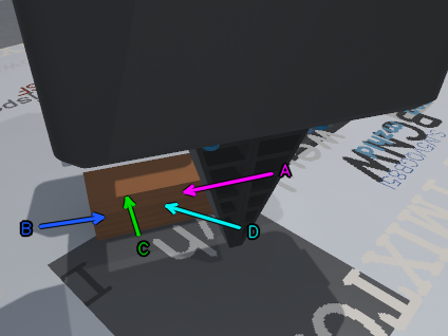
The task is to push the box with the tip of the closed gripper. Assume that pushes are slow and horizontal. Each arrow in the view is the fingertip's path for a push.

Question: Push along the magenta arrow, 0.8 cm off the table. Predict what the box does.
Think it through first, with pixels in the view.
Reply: The push goes from (271, 173) to (185, 191).
In the view, it goes mostly left.
The center of mass is at (153, 193). Projected to the push's height, it's at (153, 198).
The push's line passes through the center of mass.
Pushing left, through the center of mass, slides it with almost no turn.
Answer: It slides along with almost no turn.
